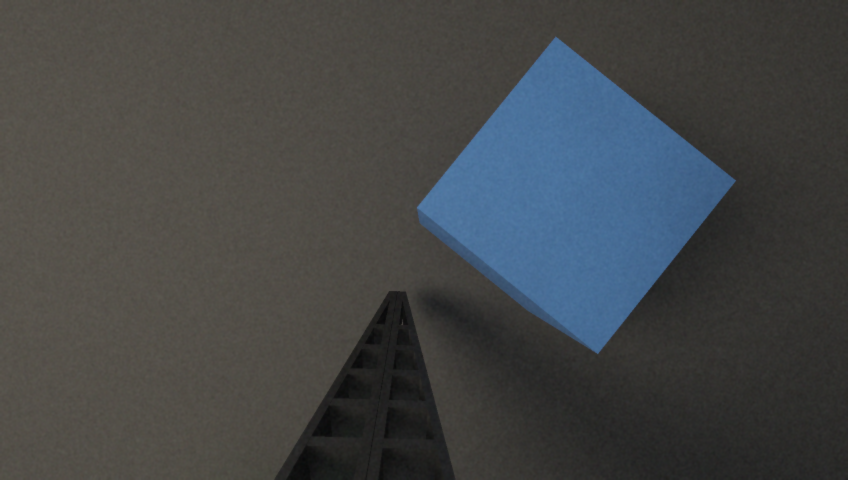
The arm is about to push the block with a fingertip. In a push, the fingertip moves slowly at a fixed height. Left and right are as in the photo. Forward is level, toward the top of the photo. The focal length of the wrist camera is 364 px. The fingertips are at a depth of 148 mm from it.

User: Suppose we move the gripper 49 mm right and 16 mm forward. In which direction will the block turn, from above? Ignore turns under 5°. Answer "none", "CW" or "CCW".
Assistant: CCW
